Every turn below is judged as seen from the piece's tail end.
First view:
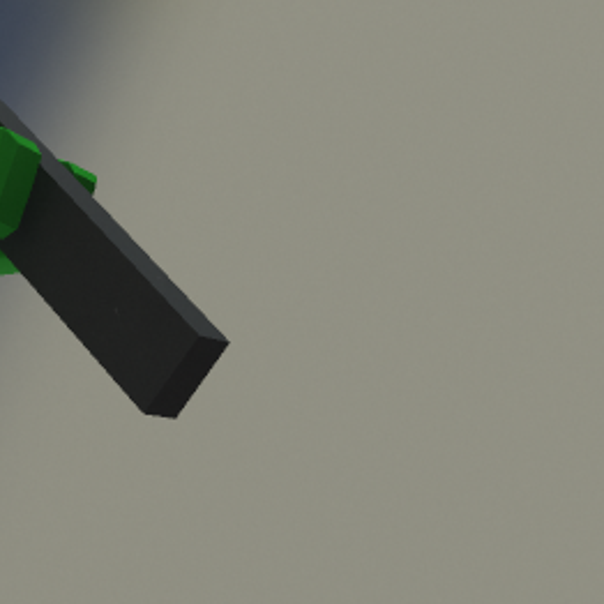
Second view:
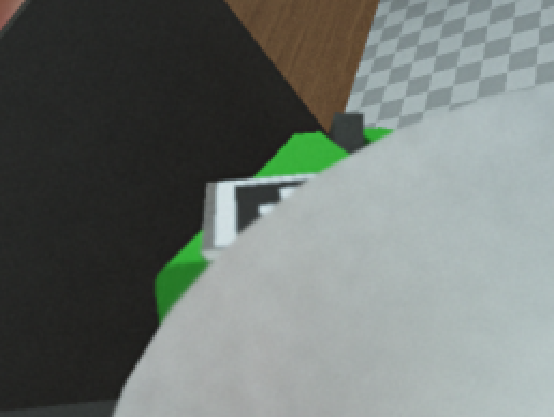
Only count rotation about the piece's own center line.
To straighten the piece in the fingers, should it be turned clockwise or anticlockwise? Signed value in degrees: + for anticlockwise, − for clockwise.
7

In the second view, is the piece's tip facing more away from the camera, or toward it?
Away

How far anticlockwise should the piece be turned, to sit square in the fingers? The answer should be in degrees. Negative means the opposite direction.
7
